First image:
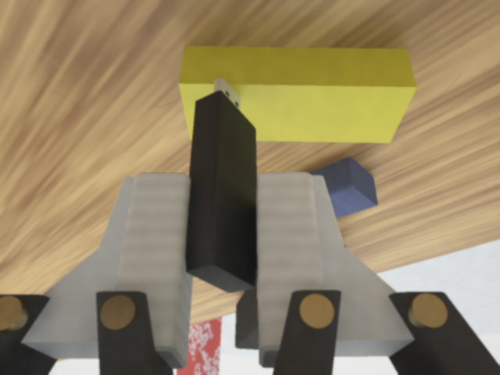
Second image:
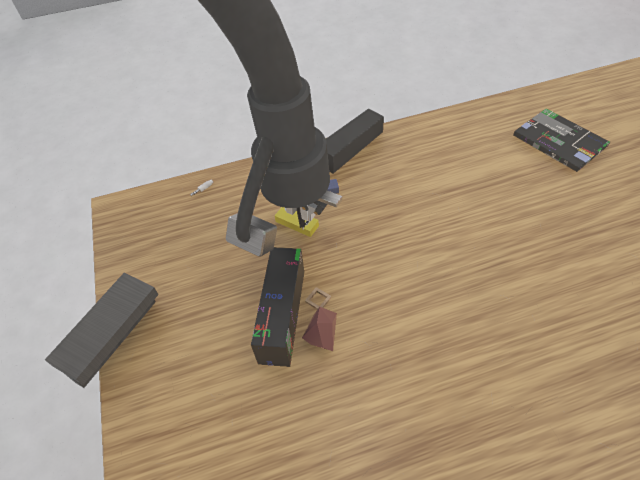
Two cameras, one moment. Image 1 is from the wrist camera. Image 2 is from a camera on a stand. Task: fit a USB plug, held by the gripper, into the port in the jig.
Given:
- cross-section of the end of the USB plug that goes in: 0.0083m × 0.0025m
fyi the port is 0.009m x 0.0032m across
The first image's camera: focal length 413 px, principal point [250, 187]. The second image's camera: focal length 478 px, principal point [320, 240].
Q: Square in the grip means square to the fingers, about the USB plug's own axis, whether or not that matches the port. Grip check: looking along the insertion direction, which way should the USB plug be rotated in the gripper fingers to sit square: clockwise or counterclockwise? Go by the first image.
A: Clockwise

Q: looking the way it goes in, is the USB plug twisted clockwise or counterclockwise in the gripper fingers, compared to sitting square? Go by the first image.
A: counterclockwise

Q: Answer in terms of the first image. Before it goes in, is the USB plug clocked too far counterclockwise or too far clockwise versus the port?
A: counterclockwise

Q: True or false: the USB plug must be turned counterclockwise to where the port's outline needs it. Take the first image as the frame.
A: False

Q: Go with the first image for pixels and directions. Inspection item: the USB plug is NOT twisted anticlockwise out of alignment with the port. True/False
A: False

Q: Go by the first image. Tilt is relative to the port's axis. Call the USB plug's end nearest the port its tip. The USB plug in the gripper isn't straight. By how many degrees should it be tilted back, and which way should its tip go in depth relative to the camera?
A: 2°, tip toward the camera

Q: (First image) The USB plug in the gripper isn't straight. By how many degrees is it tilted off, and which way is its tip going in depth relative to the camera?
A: 2°, tip away from the camera

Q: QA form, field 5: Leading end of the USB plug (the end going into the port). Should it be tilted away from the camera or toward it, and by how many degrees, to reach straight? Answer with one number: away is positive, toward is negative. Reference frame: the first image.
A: -2°

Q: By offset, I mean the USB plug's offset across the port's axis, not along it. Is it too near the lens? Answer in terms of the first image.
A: Yes

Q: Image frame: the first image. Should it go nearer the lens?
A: No

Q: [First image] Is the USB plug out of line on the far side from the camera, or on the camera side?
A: On the camera side, 8.5 mm.
